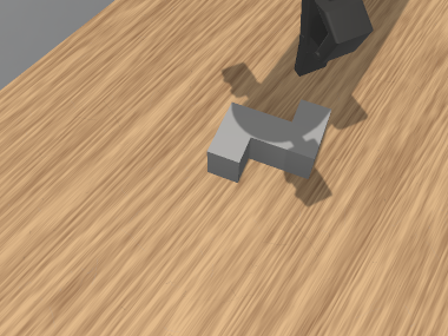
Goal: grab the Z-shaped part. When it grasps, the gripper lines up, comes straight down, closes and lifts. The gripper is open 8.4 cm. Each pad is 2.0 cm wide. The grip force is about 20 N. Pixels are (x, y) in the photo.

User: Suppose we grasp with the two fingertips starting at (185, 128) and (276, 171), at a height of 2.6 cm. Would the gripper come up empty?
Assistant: No.
